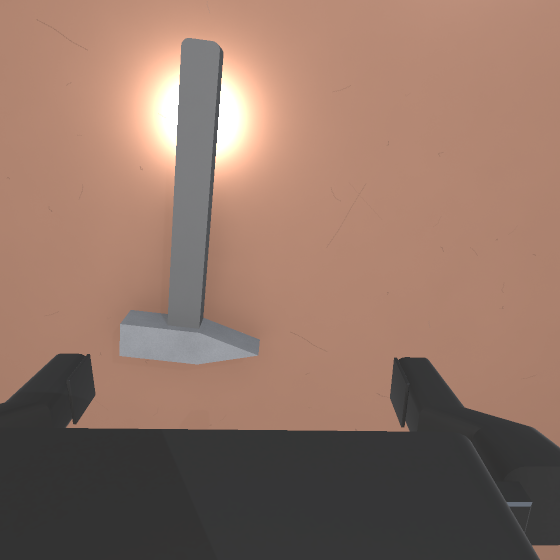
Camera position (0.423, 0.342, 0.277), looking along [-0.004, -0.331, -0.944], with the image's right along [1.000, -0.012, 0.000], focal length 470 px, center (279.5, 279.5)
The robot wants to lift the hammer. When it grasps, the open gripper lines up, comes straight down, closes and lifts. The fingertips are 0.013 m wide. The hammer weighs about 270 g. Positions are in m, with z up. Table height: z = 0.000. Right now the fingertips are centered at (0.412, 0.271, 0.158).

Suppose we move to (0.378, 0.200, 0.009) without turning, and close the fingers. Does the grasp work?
No

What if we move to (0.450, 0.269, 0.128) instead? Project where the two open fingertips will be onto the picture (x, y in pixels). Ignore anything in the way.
(237, 332) and (482, 334)

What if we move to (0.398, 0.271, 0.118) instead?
(95, 318) and (329, 321)

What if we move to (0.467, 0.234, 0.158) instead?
(284, 474) and (559, 477)

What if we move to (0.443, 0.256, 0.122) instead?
(219, 356) and (450, 358)

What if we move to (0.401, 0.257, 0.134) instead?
(93, 373) and (342, 375)

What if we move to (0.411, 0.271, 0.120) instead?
(129, 320) and (365, 323)
